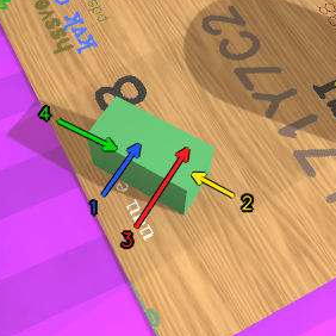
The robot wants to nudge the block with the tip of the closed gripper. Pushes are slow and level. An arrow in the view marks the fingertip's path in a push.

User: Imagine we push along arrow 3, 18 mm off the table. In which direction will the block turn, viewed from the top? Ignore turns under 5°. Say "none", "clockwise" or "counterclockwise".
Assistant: counterclockwise

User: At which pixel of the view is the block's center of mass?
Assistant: [150, 156]

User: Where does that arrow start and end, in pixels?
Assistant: From [136, 226] to [186, 149]
